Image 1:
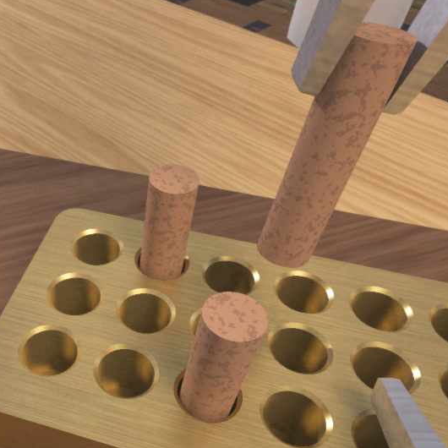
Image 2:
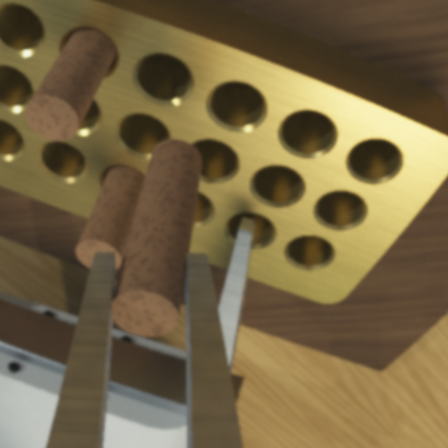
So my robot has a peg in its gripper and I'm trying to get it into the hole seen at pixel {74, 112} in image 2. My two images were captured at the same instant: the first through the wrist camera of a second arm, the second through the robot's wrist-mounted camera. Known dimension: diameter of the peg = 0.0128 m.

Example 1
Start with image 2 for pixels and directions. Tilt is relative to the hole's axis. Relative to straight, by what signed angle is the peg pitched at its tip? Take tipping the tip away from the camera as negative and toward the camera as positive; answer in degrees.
-6°
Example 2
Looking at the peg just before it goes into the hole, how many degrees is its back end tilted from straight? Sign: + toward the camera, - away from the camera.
+6°
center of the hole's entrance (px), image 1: [145, 310]
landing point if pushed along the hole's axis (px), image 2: [189, 115]
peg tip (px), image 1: [282, 251]
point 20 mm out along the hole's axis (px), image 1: [152, 258]
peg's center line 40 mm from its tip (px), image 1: [354, 87]
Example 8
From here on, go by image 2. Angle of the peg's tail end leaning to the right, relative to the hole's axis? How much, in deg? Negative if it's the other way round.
2
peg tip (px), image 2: [176, 161]
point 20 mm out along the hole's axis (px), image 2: [51, 156]
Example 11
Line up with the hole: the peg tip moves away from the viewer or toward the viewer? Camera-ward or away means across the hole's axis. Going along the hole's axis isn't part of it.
away
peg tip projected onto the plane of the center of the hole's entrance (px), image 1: [262, 302]
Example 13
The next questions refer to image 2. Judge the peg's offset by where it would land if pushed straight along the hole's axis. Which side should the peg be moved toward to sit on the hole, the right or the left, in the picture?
left
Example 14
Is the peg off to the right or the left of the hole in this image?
The right
